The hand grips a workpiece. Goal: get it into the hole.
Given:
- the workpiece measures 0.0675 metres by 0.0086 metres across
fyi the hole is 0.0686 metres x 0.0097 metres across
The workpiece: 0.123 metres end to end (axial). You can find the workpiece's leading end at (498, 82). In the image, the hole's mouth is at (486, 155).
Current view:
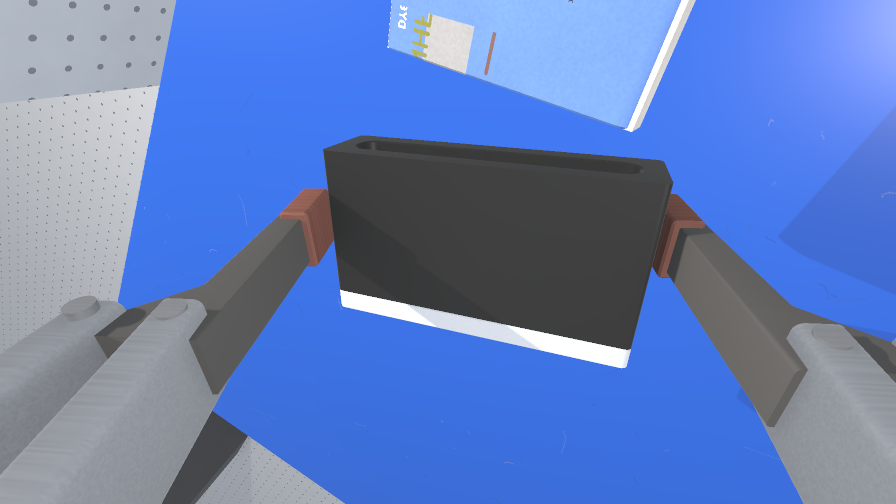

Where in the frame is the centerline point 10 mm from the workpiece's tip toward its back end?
(508, 36)

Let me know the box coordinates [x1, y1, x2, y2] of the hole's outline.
[356, 141, 641, 172]

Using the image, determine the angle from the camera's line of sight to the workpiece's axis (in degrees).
79°

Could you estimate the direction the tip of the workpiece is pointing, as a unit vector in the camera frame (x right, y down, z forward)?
[-0.18, 0.81, 0.56]

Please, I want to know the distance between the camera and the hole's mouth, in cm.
10.4 cm

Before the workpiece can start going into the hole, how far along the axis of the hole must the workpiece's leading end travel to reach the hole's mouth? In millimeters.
16 mm

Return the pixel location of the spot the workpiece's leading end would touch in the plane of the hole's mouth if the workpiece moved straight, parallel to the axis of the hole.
(494, 147)

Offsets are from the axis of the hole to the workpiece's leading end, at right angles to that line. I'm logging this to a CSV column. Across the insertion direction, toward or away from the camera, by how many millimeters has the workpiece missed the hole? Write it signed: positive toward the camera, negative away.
-8

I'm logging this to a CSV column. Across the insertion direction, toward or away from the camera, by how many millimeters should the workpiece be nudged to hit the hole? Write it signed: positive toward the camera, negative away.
8

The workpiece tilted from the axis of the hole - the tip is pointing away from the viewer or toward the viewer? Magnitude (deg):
Away, 7°

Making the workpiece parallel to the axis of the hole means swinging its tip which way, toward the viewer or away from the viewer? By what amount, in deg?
Toward, 7°

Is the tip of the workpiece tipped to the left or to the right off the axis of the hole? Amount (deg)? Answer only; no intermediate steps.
Left, 10°

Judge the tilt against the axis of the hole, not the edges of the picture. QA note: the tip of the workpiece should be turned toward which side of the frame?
Right

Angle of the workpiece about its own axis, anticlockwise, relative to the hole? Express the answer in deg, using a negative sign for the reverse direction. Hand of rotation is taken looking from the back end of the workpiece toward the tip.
-16
